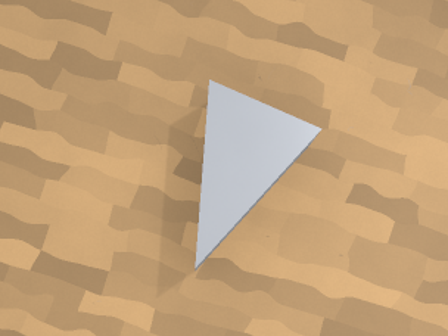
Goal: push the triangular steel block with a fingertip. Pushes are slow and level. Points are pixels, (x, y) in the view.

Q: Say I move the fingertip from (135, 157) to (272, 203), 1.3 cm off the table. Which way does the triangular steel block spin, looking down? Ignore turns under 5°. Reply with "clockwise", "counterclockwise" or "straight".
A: counterclockwise
